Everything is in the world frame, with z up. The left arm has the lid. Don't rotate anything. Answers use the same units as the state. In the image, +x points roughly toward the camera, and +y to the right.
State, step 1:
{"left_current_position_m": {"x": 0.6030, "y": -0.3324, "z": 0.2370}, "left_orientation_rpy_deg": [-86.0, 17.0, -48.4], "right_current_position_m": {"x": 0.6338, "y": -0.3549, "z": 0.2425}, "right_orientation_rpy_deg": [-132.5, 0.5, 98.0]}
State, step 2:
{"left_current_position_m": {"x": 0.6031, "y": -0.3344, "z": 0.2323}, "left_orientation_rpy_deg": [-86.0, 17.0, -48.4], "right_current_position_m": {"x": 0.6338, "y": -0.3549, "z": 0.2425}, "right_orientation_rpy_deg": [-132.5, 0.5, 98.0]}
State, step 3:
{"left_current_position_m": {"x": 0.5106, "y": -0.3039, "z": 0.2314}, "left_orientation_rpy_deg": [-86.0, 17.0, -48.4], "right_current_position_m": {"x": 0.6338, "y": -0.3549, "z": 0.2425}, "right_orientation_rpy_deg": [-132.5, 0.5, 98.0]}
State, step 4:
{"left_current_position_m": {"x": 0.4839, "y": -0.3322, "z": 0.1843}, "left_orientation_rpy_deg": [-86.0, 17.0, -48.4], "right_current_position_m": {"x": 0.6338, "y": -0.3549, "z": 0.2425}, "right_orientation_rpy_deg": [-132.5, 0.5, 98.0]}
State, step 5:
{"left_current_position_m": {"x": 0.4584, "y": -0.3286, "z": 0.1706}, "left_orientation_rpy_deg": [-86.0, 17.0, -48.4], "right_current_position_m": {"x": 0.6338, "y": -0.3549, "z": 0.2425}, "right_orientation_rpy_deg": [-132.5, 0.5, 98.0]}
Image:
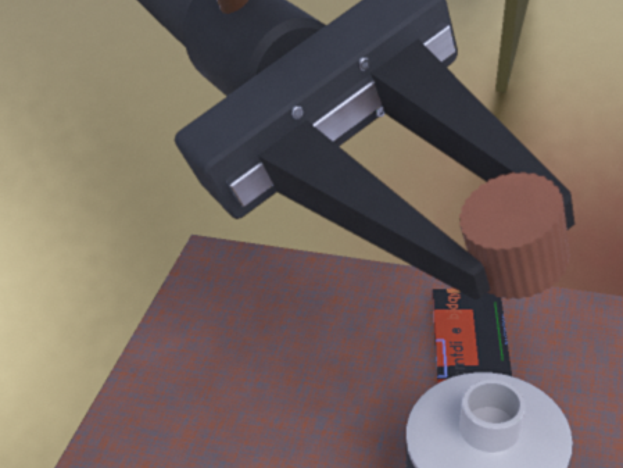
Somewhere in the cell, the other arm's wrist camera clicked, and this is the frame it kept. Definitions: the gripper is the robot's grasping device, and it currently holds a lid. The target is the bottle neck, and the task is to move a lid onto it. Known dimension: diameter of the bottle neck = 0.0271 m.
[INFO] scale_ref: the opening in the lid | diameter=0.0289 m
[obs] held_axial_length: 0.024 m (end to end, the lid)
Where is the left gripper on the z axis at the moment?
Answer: 0.1706
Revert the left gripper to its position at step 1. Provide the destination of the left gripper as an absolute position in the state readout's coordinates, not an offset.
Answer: {"x": 0.6030, "y": -0.3324, "z": 0.2370}
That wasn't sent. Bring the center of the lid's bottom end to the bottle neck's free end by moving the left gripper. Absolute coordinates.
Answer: {"x": 0.4548, "y": -0.3294, "z": 0.0899}
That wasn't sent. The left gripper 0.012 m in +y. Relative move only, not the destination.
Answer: {"x": 0.0000, "y": 0.0120, "z": 0.0000}
